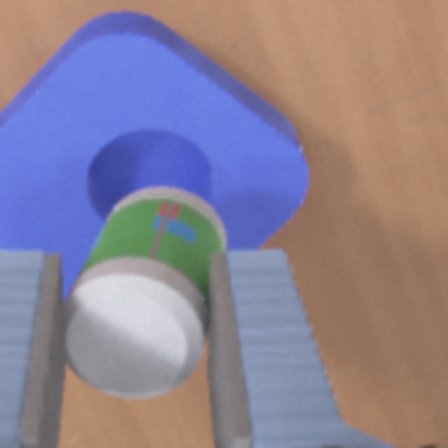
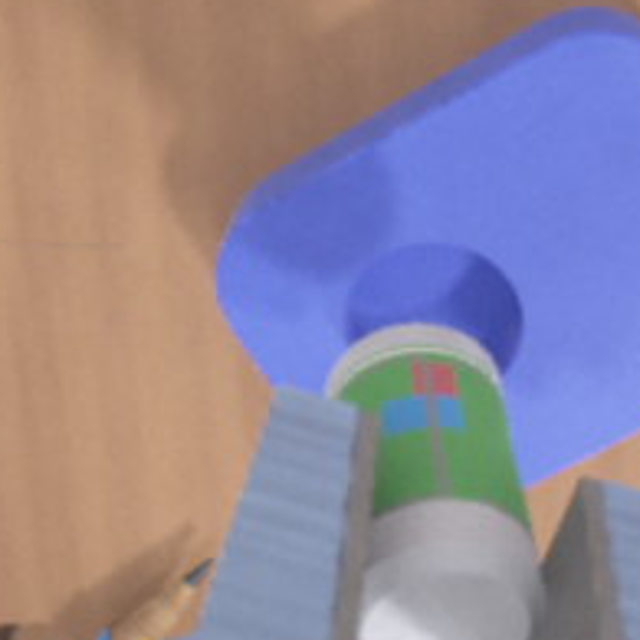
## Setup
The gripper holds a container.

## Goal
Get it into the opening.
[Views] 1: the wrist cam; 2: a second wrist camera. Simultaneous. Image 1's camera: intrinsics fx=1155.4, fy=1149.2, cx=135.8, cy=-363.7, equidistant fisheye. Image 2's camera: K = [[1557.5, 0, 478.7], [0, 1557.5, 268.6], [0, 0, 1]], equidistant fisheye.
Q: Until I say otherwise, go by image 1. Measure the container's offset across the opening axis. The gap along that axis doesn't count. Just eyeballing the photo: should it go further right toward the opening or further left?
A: It should go further left.
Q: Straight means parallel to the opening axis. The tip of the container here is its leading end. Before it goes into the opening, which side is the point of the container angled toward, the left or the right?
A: It's angled toward the right.
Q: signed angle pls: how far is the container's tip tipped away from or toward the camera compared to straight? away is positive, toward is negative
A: +7.4°
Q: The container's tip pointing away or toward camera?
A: away
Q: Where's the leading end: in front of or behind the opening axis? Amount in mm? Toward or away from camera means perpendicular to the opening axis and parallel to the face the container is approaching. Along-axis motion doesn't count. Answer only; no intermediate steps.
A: 0.6 mm behind
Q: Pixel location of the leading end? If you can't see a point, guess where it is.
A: (166, 237)
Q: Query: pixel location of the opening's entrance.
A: (150, 184)
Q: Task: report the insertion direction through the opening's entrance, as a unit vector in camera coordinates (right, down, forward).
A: [0.00, 0.00, 1.00]
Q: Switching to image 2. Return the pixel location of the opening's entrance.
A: (432, 325)
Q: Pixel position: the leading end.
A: (411, 385)
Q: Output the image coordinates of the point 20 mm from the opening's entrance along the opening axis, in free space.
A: (429, 400)
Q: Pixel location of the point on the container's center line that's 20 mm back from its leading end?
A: (427, 500)
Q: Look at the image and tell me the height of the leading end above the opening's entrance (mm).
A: 18.7
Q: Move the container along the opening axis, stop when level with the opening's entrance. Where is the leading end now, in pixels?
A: (415, 316)
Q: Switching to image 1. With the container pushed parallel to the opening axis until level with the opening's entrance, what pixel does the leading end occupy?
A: (164, 187)
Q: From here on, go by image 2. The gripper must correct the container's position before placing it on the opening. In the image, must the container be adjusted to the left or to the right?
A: To the right
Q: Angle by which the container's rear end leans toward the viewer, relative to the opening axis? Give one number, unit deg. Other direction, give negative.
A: -9.3
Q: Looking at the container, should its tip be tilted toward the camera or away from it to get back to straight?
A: away
